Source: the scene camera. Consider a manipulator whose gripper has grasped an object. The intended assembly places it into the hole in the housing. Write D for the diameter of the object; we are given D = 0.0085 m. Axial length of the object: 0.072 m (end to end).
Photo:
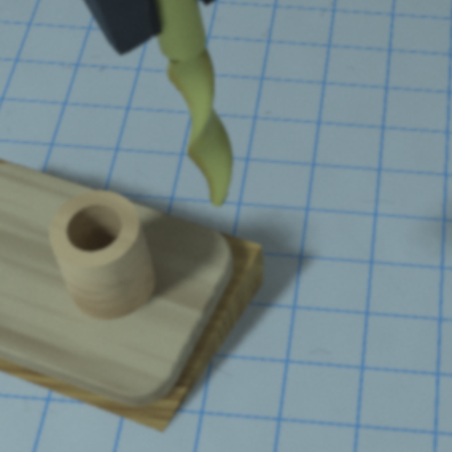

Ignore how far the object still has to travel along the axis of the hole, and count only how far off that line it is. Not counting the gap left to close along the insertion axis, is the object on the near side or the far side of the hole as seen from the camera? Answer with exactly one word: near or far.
near

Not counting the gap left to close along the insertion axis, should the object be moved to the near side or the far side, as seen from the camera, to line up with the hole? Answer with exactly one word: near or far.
far

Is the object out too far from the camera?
No

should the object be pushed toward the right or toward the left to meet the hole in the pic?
toward the left

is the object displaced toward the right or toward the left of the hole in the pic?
toward the right

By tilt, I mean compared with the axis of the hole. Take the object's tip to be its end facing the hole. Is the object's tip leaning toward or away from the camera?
It's leaning toward the camera.

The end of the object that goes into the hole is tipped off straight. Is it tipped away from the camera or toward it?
toward

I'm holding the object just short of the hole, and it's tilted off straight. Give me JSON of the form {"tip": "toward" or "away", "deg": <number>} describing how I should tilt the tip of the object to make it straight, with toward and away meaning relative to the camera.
{"tip": "away", "deg": 6.0}
